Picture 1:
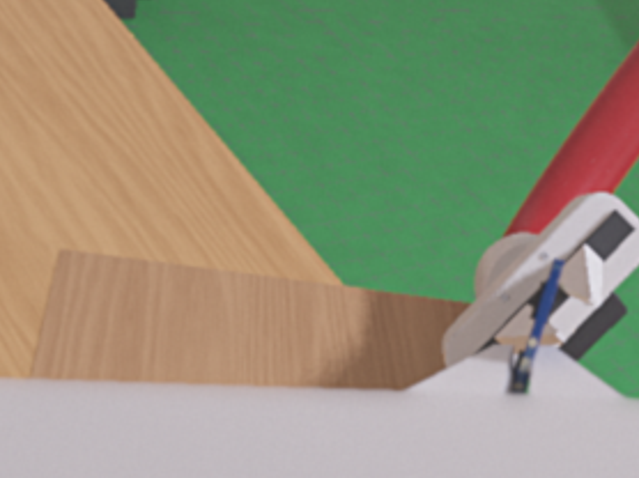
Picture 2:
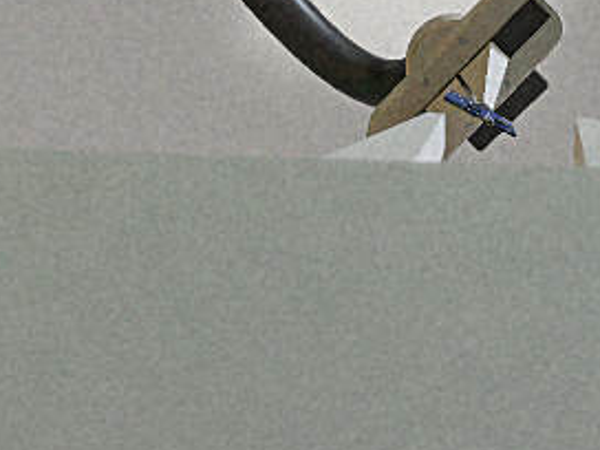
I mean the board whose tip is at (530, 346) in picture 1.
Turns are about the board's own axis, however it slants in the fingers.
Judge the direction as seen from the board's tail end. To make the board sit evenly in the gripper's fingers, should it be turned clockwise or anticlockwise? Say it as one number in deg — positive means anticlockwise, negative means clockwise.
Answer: 16

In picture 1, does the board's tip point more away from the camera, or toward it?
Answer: Away

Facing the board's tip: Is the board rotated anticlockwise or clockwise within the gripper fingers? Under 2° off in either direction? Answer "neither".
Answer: Anticlockwise

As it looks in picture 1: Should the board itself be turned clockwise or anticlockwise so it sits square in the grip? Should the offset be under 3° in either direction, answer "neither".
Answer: Anticlockwise

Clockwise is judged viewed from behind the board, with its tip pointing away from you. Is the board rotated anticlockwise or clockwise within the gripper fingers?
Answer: Clockwise
